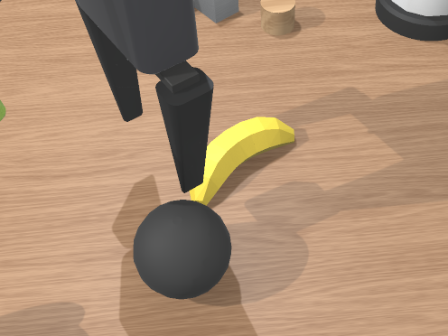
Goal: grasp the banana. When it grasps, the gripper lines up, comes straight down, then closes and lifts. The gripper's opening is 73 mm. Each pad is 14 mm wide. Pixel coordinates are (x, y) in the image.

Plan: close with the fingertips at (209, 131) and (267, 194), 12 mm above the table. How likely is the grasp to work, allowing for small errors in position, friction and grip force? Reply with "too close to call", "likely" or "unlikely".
too close to call
